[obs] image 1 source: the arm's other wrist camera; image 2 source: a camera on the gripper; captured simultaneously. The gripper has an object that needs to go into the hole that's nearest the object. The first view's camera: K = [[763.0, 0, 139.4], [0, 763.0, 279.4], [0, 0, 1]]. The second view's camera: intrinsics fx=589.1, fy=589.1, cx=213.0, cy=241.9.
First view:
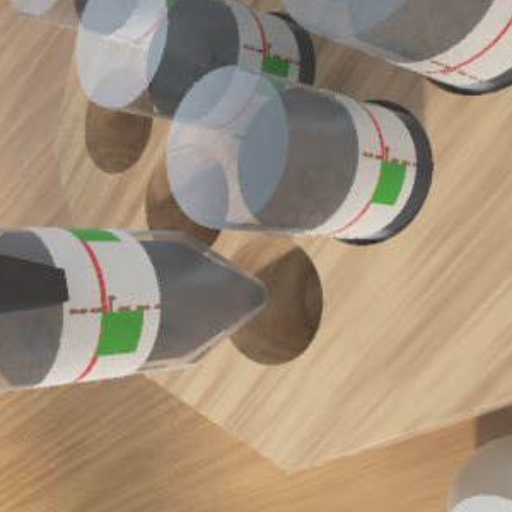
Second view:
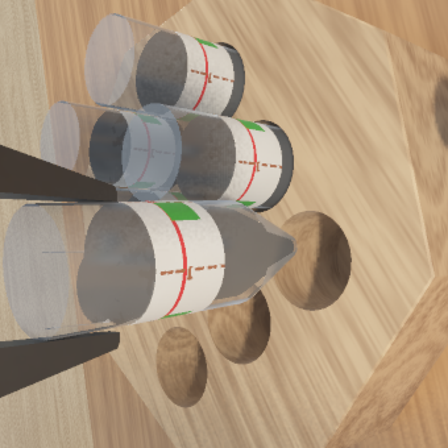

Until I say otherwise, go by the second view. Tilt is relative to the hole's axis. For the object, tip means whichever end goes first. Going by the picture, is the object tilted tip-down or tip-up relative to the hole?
tip-up
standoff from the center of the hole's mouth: 8.0 mm
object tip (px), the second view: (288, 246)
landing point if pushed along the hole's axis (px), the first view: (282, 294)
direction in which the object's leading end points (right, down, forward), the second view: [0.72, -0.06, 0.69]
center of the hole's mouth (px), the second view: (308, 260)

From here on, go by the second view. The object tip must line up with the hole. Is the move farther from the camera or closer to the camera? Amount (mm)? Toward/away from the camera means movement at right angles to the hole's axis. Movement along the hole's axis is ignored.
0.2 mm closer
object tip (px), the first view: (256, 295)
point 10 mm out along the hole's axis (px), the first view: (235, 301)
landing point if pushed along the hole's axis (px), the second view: (307, 246)
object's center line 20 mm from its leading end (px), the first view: (179, 299)
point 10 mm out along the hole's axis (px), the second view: (284, 261)
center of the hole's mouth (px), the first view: (267, 300)
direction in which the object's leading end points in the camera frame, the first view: [0.77, -0.02, 0.63]
